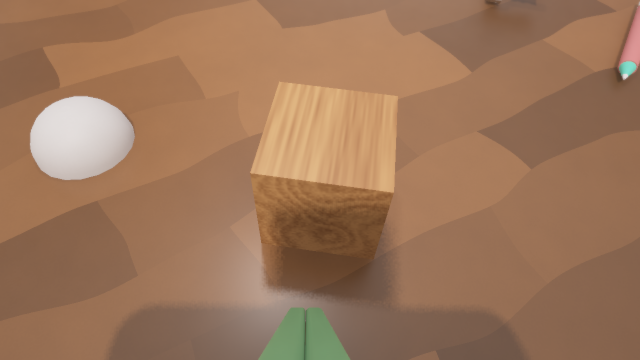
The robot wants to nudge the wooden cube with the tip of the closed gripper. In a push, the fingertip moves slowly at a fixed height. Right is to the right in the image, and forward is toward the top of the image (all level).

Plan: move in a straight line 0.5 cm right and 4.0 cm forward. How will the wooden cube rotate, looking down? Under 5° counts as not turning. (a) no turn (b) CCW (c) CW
a

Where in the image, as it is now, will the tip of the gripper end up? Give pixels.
(319, 229)
